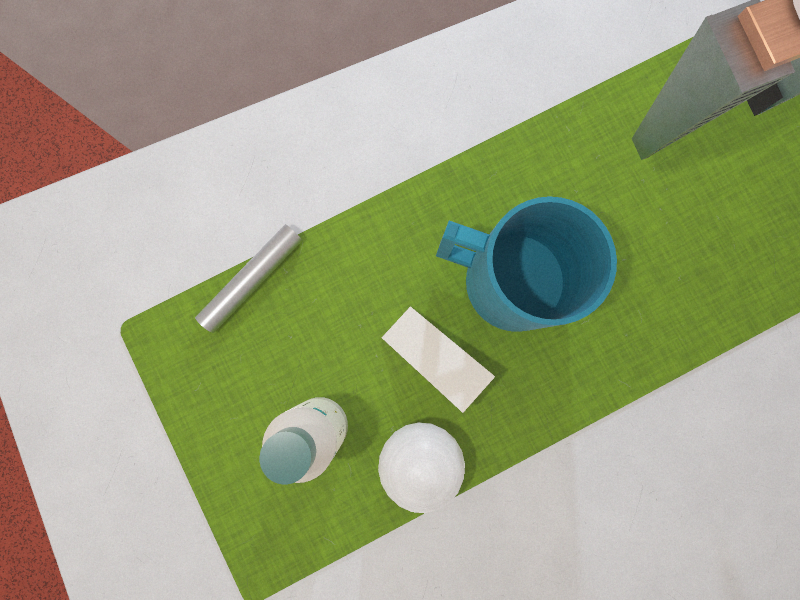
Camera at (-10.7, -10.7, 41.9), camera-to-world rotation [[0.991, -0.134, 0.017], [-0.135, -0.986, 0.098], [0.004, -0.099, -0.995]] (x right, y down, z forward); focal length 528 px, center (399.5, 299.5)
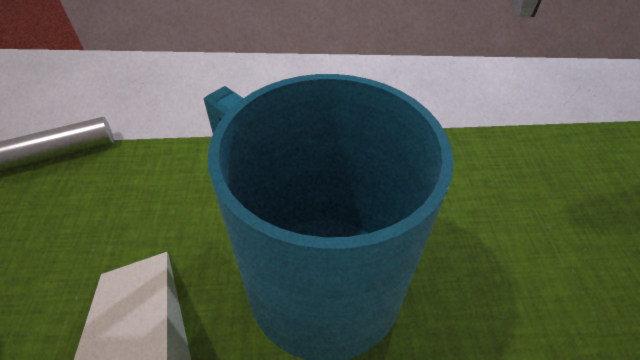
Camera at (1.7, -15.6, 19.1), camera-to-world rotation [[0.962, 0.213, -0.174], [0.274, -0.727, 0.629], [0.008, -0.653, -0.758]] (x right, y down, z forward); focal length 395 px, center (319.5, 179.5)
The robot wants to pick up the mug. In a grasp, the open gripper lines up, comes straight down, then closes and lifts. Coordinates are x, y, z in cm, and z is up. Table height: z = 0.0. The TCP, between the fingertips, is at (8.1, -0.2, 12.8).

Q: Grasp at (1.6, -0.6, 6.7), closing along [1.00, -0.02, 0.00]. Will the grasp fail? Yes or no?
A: Yes
